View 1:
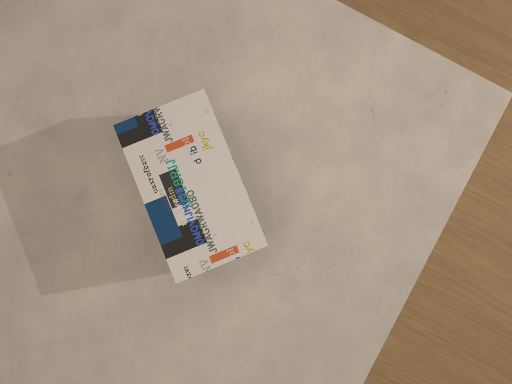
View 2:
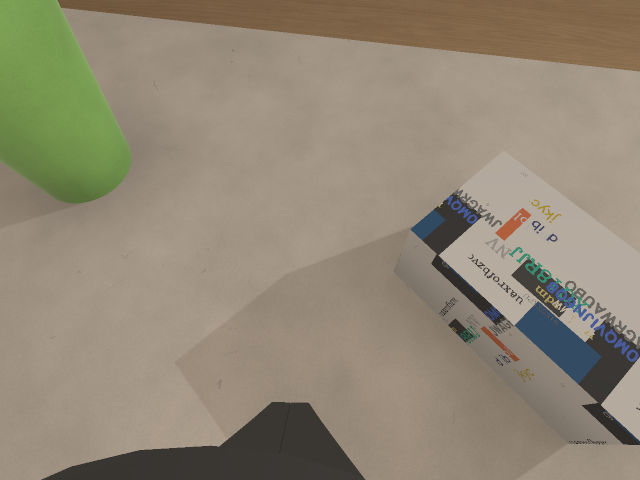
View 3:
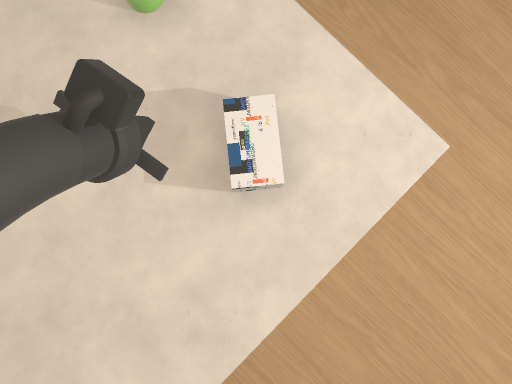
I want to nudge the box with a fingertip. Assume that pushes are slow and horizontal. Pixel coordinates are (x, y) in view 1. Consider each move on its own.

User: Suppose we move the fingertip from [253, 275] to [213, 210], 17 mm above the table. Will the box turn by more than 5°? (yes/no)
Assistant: no

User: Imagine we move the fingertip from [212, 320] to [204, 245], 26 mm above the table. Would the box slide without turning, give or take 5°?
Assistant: Yes

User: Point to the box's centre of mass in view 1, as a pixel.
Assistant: [196, 187]

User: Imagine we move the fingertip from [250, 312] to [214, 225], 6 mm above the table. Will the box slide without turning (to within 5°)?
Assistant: Yes

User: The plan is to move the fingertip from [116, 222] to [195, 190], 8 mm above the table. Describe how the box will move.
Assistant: It slides along with almost no turn.

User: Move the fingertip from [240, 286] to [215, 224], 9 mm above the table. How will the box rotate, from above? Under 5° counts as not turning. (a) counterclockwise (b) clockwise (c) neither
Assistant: c
